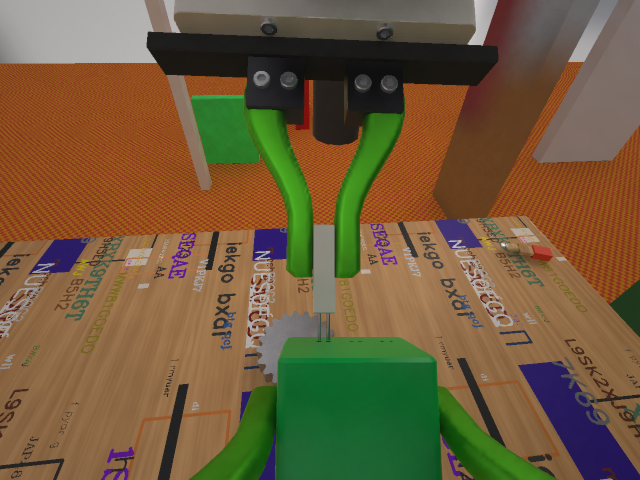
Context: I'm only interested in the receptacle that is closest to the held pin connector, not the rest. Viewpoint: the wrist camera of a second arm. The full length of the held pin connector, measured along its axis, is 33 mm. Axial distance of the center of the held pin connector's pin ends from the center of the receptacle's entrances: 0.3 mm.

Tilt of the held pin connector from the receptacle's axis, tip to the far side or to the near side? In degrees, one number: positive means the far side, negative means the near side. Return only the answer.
0

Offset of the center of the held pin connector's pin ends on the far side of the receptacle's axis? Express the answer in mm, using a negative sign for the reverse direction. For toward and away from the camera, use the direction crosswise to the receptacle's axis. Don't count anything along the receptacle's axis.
+0.1

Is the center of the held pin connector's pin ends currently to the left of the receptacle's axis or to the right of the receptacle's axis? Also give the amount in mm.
0.1 mm right

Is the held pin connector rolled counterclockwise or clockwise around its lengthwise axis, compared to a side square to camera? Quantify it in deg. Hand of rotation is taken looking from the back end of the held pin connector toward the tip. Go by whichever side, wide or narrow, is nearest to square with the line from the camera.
Unclear from this view: somewhere between 14 deg clockwise and 23 deg counterclockwise. A closer look or another angle would help.

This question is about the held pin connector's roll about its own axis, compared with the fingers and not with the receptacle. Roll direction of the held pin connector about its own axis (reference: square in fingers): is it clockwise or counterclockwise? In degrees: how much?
Can't tell exactly from this view: probably between 27 deg clockwise and 10 deg counterclockwise. A closer look or another angle would help.

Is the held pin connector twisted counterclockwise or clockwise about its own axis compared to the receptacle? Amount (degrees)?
Hard to tell from this view: somewhere between 32 deg clockwise and 5 deg counterclockwise. A closer look or another angle would help.

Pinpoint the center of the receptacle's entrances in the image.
[323, 341]

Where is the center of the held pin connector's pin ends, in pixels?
[323, 340]

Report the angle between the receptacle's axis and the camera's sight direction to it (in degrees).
80

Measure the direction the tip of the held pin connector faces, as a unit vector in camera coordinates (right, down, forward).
[0.00, 0.99, -0.14]

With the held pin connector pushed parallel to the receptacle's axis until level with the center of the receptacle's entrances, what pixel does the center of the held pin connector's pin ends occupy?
[323, 341]

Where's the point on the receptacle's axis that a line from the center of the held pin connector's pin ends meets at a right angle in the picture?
[323, 340]

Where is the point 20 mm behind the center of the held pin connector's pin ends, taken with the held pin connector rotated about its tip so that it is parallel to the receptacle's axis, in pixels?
[324, 268]

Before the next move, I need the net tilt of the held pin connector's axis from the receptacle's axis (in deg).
0
